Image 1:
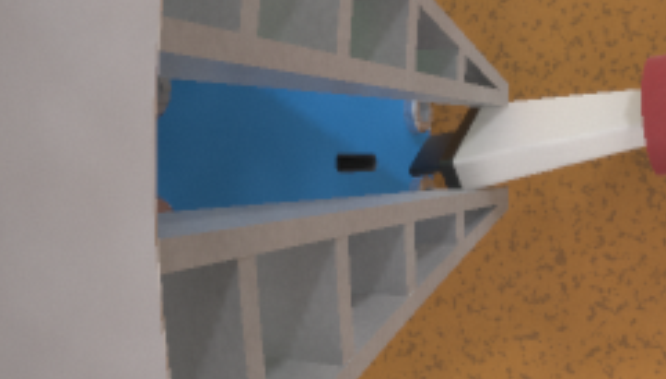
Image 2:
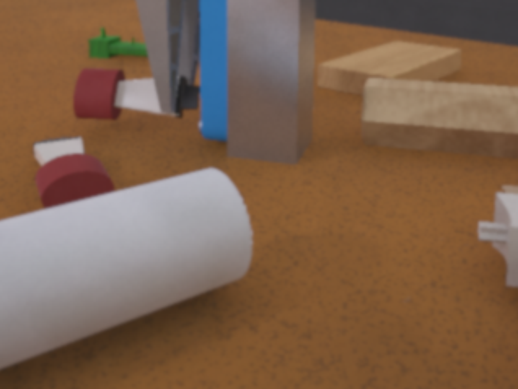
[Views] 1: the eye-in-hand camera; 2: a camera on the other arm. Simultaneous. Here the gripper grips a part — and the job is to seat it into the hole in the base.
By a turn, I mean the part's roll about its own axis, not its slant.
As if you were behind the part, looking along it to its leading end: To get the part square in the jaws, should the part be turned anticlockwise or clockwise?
Clockwise
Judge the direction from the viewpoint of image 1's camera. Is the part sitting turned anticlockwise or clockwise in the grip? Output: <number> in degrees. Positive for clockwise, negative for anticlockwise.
-30.1
